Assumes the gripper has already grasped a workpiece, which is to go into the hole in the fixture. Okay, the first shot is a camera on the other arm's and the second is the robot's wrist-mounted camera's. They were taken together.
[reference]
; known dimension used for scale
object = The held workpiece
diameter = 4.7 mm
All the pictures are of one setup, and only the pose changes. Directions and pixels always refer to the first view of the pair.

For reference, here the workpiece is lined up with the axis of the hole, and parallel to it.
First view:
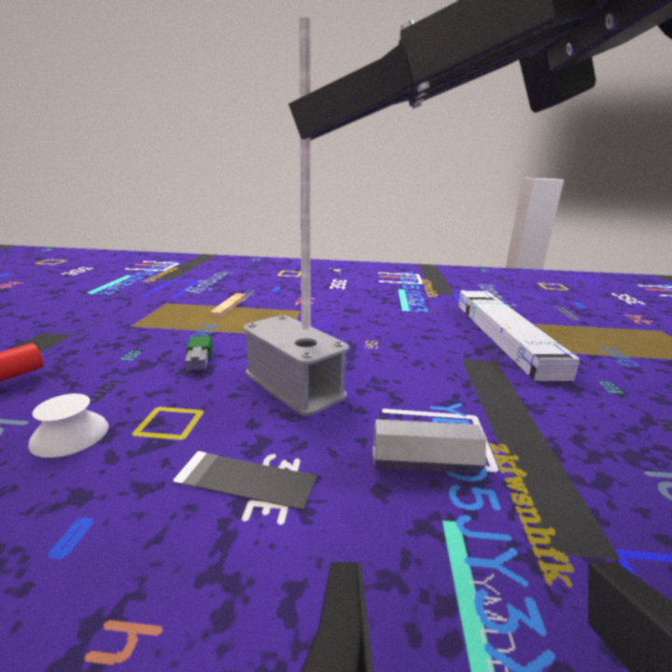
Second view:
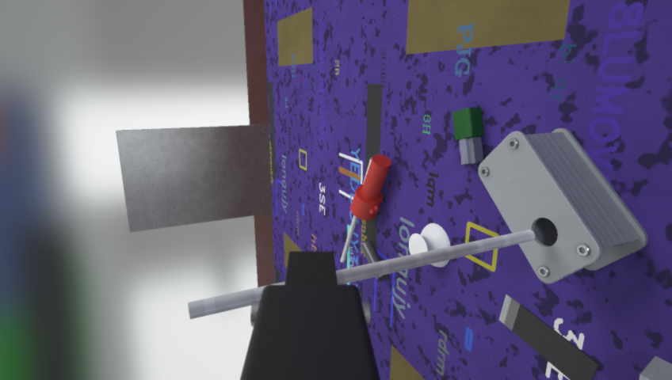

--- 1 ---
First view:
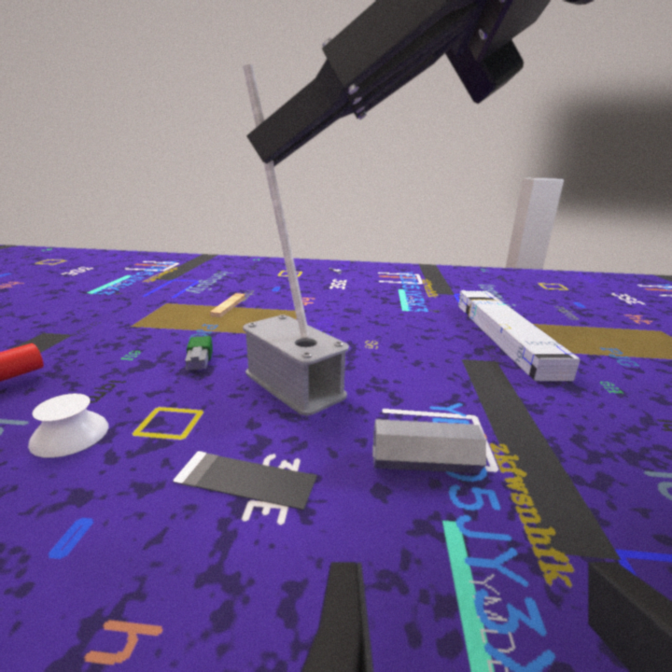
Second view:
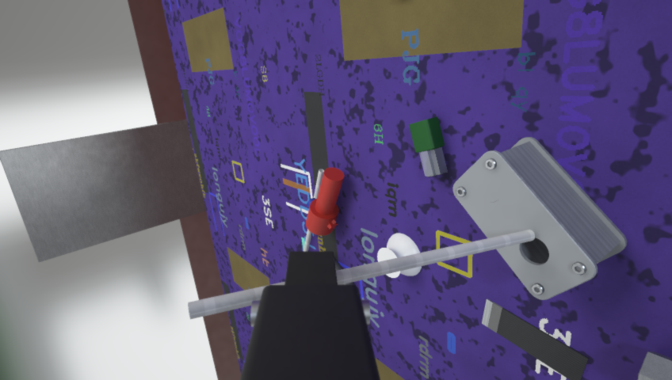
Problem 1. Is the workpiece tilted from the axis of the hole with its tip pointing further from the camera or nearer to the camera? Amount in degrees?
9 deg nearer
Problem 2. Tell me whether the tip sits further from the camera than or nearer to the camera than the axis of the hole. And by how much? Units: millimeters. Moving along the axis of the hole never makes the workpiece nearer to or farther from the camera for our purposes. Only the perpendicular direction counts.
7 mm further
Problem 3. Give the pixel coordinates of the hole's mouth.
(305, 342)

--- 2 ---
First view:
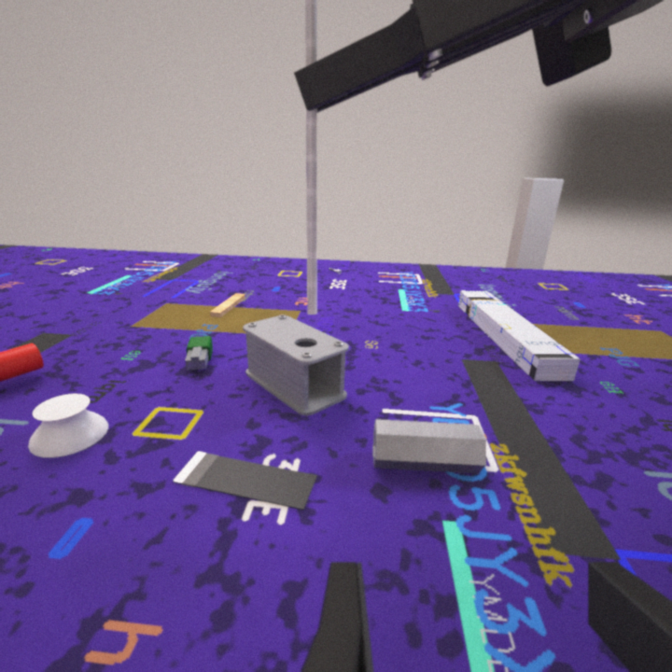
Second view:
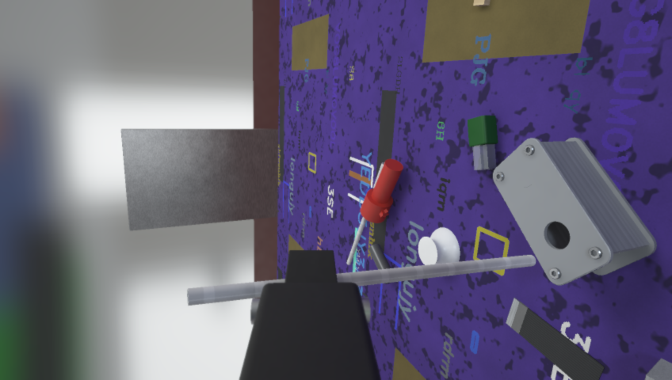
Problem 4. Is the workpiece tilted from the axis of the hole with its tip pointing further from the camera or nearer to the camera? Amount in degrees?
4 deg nearer
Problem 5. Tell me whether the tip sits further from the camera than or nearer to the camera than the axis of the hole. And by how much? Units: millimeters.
8 mm nearer
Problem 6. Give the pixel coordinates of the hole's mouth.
(305, 342)

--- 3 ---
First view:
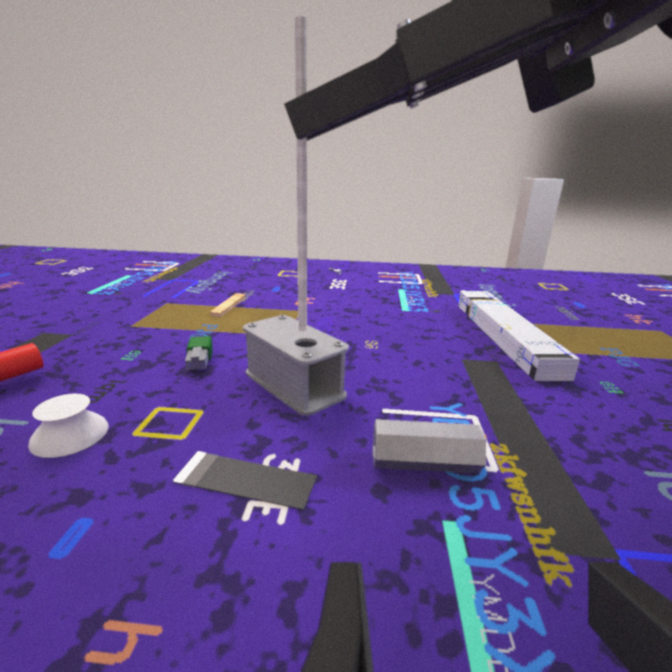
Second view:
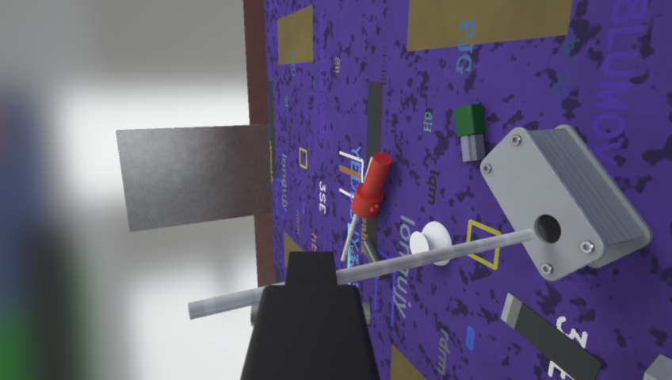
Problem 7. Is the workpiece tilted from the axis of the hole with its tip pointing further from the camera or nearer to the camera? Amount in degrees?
0 deg
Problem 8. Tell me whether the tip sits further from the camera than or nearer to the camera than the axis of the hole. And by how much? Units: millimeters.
1 mm nearer
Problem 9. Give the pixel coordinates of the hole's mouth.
(305, 342)
